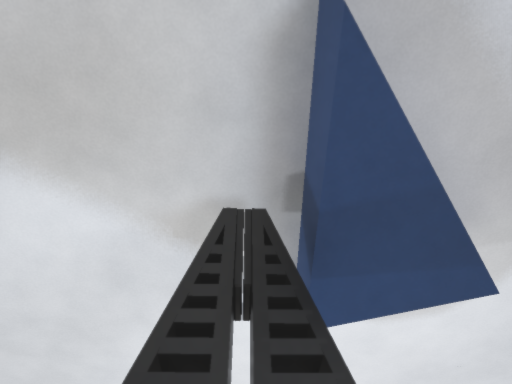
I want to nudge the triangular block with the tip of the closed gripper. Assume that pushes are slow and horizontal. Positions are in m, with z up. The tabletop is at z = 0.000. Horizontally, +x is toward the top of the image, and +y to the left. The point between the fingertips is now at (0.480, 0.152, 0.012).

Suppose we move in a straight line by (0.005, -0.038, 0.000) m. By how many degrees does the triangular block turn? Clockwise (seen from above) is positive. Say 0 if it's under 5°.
0
